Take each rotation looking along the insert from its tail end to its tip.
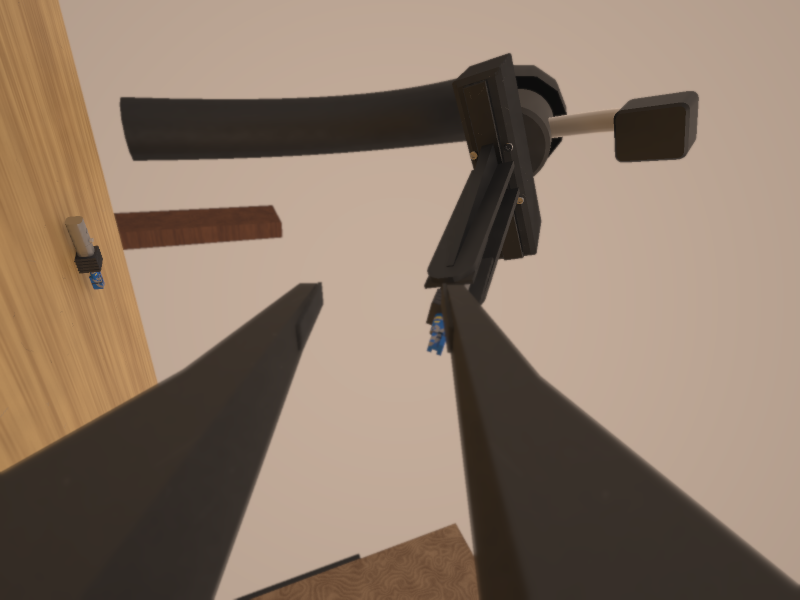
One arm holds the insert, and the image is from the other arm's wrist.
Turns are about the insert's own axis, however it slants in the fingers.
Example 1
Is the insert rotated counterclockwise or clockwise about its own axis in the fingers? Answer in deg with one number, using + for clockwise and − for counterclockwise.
-29
